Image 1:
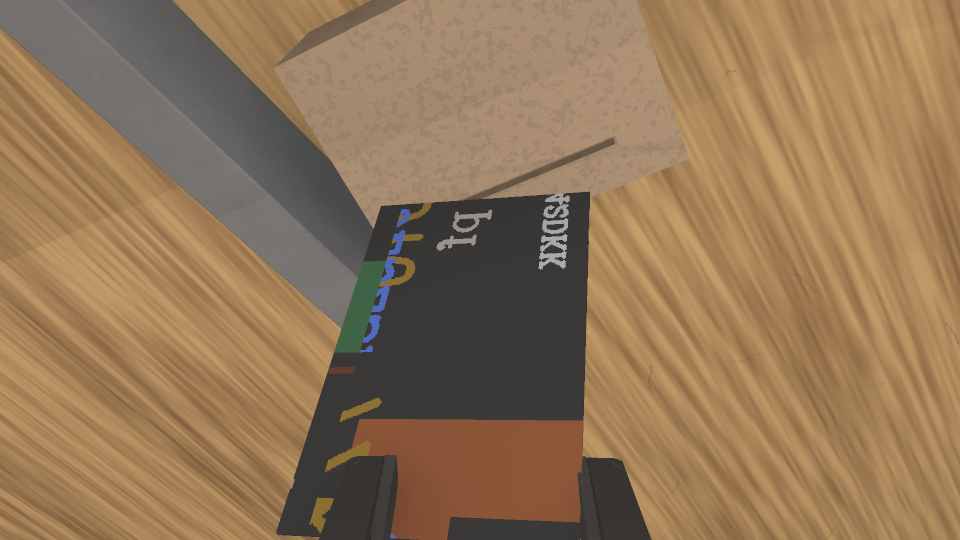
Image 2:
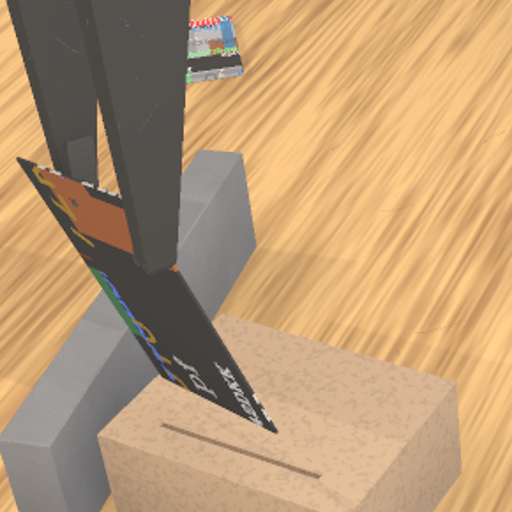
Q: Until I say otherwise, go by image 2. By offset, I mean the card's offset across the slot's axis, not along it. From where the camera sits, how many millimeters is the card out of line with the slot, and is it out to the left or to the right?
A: 3.3 mm, to the left
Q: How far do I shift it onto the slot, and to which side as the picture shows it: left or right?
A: 3.3 mm to the right
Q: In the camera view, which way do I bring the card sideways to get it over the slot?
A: To the right
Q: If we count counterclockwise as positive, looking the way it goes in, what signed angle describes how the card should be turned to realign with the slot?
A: 15°
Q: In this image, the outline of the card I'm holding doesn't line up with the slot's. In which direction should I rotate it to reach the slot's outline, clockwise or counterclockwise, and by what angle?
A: Counterclockwise, 15°.
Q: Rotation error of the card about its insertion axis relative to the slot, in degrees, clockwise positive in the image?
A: +15
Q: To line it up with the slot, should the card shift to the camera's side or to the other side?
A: the camera's side
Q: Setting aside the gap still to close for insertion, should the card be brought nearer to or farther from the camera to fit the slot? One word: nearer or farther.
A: nearer
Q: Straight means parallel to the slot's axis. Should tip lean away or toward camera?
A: toward
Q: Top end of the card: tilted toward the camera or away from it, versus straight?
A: Toward
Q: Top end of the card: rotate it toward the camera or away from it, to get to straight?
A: Away
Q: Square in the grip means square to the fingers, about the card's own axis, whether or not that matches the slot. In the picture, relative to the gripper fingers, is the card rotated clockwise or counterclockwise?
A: It's rotated counterclockwise.
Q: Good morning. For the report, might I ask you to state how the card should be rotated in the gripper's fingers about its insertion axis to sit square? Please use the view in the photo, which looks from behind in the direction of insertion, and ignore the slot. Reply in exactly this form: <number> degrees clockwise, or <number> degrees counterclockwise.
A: 12 degrees clockwise
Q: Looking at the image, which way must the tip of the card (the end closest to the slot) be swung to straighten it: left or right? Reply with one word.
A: left
